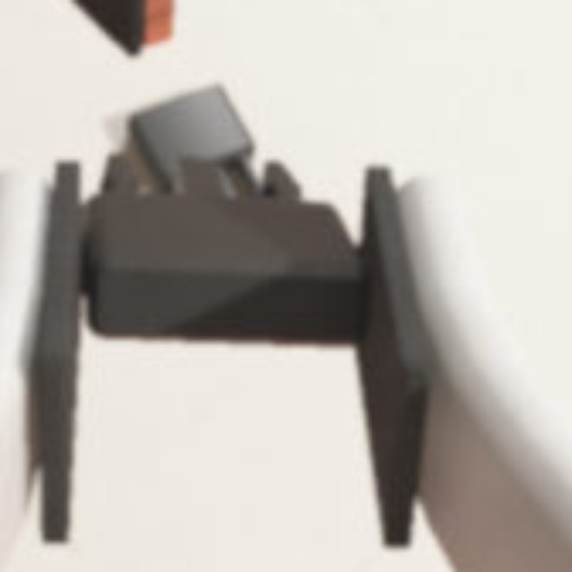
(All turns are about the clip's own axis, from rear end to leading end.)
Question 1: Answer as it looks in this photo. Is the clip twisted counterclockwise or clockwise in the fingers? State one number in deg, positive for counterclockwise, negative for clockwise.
-3
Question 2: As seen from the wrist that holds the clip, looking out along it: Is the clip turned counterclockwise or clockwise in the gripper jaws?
Clockwise
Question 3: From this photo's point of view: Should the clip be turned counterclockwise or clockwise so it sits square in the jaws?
Counterclockwise
